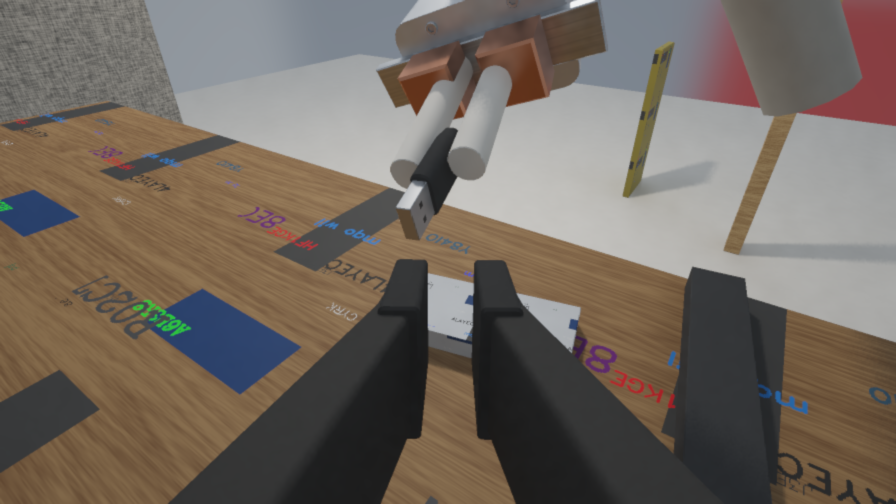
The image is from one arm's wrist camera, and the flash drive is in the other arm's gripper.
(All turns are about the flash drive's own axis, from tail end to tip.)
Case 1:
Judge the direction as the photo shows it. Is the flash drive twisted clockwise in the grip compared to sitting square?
yes
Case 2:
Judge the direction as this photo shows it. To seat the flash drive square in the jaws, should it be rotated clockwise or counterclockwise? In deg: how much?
counterclockwise, 13 degrees
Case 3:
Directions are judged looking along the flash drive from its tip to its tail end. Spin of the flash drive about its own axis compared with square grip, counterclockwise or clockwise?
clockwise
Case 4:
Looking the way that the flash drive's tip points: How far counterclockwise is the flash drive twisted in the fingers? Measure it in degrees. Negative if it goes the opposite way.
13
